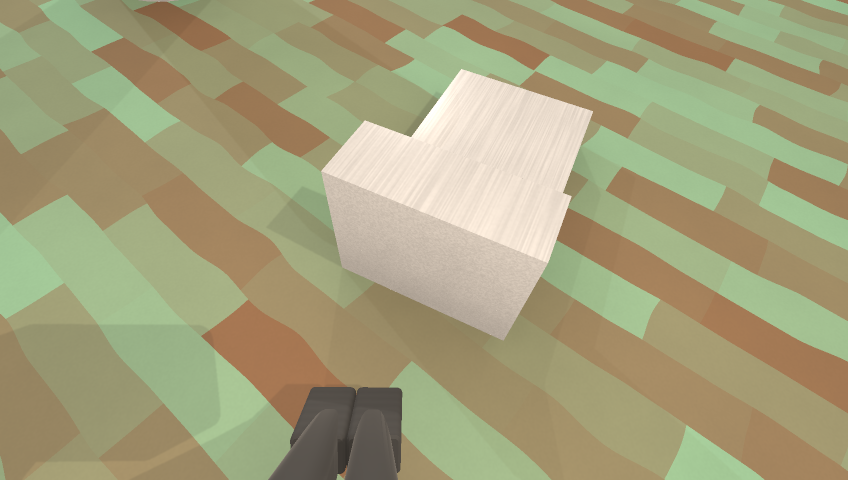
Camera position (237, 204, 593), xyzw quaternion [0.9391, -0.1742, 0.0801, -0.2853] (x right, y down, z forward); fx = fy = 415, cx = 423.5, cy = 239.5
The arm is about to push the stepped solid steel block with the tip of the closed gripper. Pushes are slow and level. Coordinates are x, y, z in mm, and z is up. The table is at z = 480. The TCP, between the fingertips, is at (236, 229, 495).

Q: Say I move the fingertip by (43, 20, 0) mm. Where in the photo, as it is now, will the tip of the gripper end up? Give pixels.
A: (487, 273)

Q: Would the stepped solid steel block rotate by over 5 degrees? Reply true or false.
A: true

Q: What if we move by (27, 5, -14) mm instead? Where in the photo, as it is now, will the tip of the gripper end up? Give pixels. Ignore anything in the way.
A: (450, 361)

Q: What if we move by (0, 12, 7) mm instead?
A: (338, 342)
